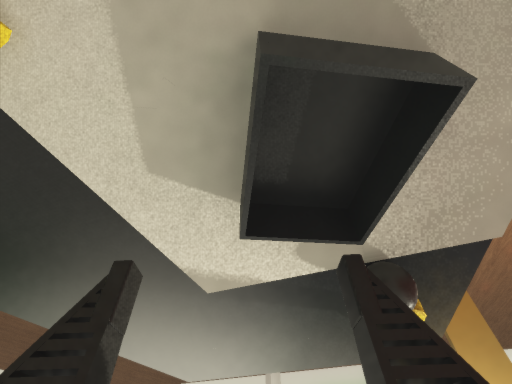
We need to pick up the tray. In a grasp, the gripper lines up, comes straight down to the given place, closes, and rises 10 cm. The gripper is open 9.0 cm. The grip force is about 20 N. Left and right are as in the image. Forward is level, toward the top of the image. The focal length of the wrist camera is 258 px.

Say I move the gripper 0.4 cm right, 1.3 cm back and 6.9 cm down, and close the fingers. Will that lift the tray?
Yes

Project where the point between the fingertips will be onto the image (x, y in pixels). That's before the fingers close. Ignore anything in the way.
(247, 184)
